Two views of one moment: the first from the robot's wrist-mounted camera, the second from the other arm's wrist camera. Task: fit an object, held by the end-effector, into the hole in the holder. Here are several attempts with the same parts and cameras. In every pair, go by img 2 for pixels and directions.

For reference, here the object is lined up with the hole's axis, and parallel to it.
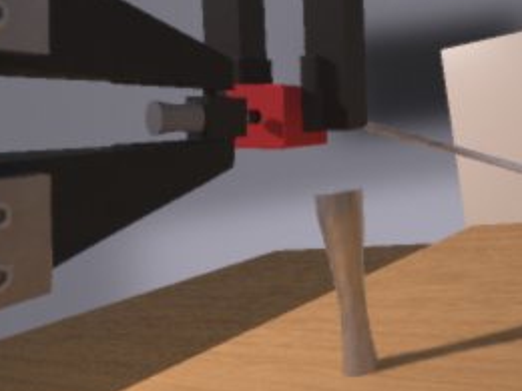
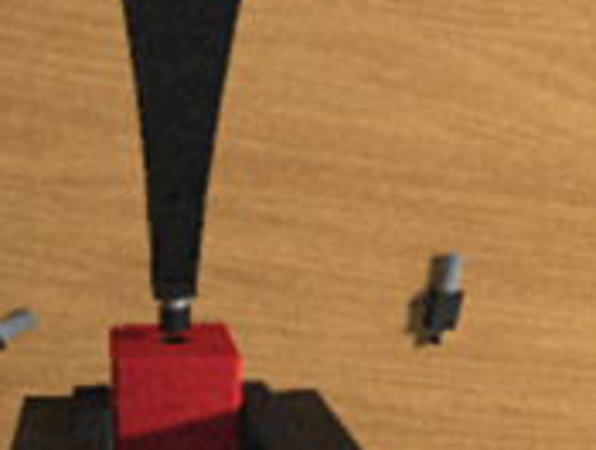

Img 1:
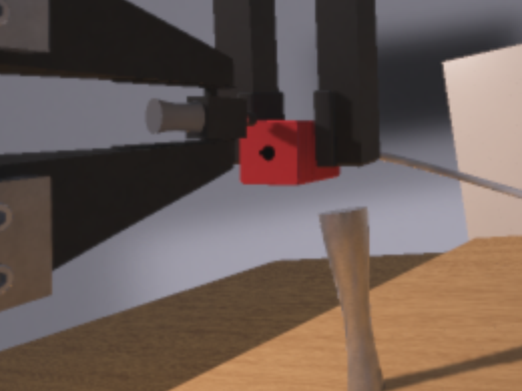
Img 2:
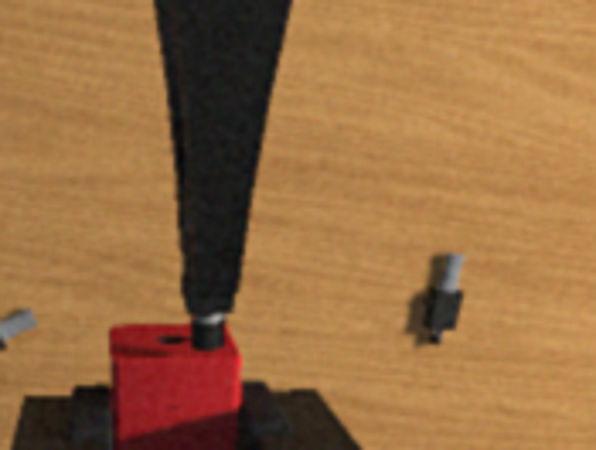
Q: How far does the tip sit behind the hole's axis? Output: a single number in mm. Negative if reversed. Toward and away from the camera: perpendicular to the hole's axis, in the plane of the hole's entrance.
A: -8.9
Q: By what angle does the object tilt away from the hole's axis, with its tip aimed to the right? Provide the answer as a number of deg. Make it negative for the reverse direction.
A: 0
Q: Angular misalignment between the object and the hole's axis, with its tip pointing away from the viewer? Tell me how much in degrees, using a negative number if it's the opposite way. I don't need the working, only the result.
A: 1

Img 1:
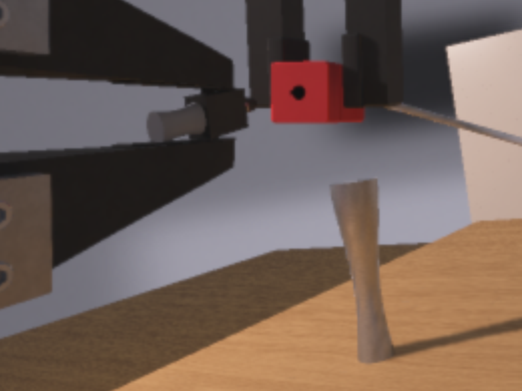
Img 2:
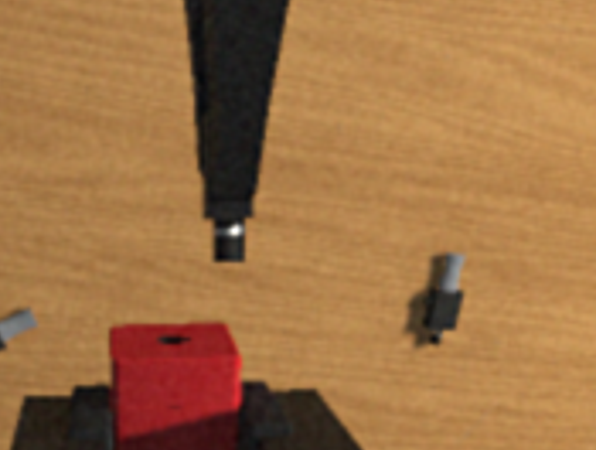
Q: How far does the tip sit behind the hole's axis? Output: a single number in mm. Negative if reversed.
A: 4.3
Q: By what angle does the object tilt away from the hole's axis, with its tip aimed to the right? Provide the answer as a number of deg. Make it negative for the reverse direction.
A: 1
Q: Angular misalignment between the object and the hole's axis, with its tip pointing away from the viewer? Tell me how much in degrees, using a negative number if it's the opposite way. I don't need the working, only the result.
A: -10

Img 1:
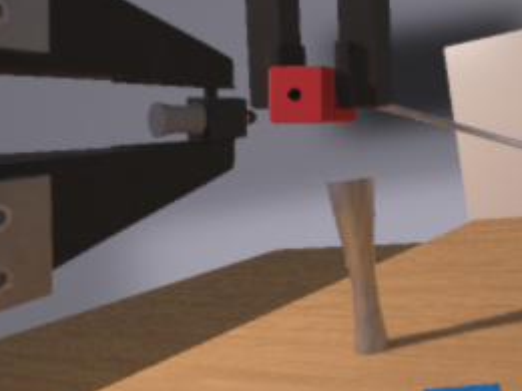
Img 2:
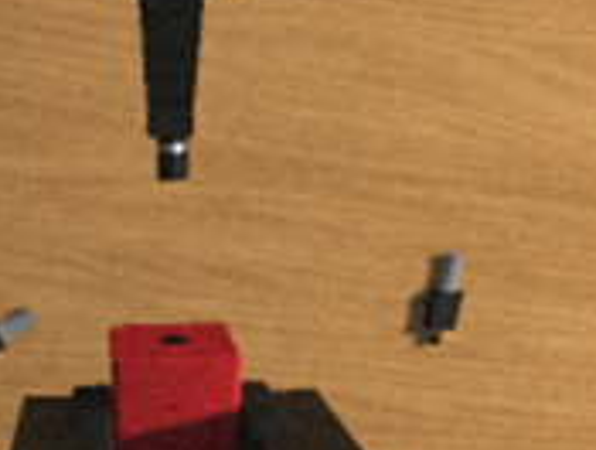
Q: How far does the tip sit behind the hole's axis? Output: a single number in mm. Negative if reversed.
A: 6.9
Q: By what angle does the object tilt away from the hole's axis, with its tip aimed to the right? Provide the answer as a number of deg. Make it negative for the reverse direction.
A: 2
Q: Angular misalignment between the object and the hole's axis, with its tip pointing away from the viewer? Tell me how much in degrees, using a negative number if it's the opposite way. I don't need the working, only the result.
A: 0

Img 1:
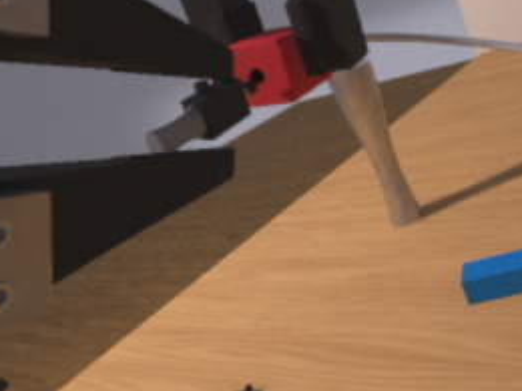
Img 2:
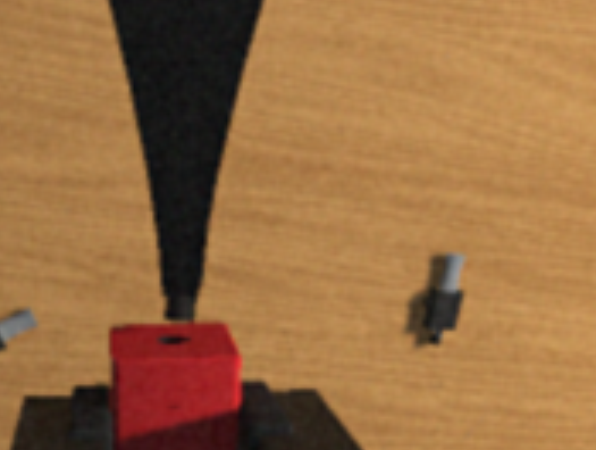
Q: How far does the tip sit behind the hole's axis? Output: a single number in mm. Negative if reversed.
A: 2.1
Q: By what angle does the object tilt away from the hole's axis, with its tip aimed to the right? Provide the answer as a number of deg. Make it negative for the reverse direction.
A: -5
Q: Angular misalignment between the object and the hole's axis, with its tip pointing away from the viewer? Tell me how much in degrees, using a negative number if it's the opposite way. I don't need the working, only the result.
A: -5
